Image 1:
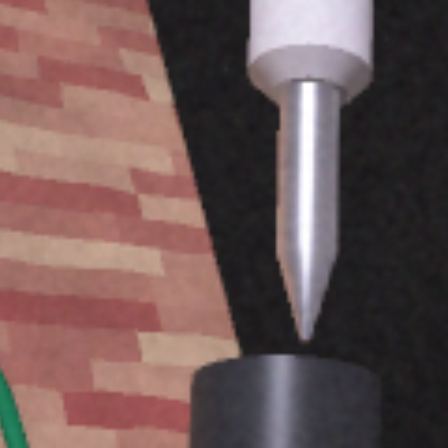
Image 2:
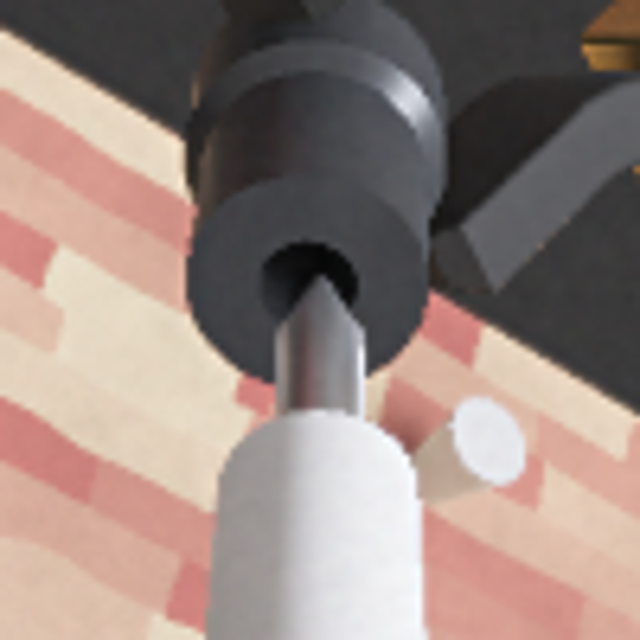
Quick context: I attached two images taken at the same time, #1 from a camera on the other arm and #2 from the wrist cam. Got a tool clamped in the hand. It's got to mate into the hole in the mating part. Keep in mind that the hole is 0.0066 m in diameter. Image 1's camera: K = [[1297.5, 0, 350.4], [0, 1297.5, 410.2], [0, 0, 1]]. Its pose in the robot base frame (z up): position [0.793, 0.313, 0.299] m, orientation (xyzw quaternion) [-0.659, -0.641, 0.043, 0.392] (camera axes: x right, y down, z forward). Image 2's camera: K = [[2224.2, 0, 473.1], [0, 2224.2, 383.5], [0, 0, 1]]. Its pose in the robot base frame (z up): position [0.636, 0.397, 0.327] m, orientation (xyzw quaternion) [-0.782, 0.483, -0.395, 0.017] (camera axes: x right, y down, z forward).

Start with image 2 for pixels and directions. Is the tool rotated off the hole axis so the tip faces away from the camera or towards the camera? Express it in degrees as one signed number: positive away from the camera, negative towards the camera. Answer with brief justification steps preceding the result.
If it were straight, the tool would be seen about 29° from end-on
It's seen about 29° from end-on
Its back end leans 29 - 29 = 0°
=> 0

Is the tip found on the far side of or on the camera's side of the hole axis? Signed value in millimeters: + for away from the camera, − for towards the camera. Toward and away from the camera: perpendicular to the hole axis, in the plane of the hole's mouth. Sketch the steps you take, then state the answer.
Image 2: tip at (321,281), hole at (307,286)
Image 1: tip at (305,340), hole at (287,381)
Let g be the gap along the axis, d the offset away from image 2's camera, and s the offset to the right in image 2
s ≈ 0.9 mm
In image 2 it looks -0.4 mm out along the axis: 0.48 g + 0.88 d - 0.01 s = -0.4
In image 1 it looks 3.4 mm out along the axis: 0.97 g - 0.13 d + 0.23 s = 3.4
Solving: g = 3.0 mm, d = -2.1 mm
=> -2.1
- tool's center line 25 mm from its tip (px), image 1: (310,64)
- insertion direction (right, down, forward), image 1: [-0.02, 0.97, -0.24]
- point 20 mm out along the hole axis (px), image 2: (297,455)
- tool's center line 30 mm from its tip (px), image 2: (315,560)
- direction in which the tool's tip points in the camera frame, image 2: [-0.05, -0.52, 0.85]
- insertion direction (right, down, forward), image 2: [-0.03, -0.52, 0.85]
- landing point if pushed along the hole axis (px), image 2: (322,258)
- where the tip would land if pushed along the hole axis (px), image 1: (304,376)
